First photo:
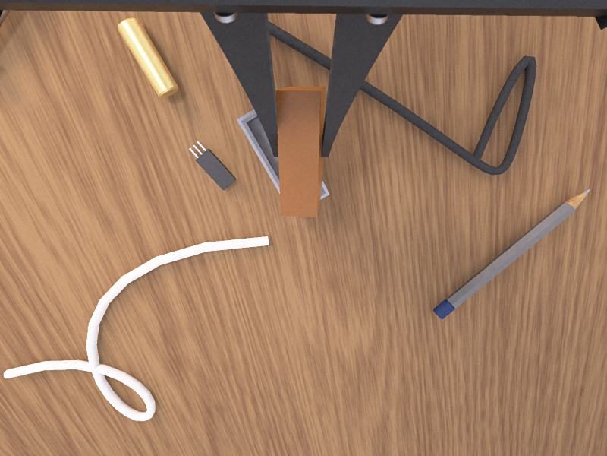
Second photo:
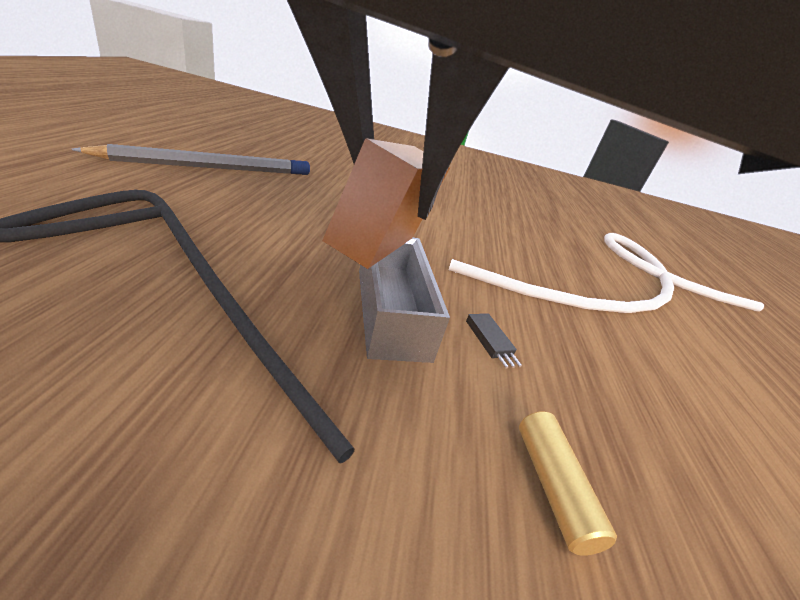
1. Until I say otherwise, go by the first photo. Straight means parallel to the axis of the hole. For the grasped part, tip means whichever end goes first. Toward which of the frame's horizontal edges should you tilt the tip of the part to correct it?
Toward the bottom edge

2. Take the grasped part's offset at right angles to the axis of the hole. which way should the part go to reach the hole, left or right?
left

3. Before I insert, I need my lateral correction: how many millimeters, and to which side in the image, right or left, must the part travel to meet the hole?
11.8 mm, left

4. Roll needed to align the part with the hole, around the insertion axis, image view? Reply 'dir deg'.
ccw 29

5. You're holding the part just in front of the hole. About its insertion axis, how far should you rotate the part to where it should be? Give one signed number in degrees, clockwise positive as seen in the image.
-29°

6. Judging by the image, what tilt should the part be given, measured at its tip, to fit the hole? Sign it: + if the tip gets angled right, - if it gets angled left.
-12°

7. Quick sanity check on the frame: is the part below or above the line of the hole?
Above
